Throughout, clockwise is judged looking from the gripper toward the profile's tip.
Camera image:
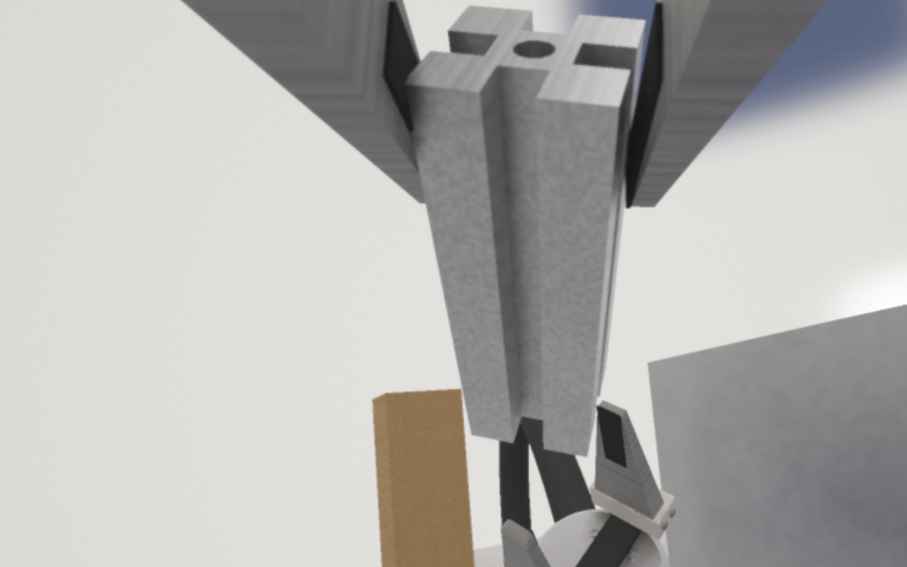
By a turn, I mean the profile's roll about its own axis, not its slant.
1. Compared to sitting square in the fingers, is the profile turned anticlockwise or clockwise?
clockwise
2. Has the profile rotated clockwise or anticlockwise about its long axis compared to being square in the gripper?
clockwise
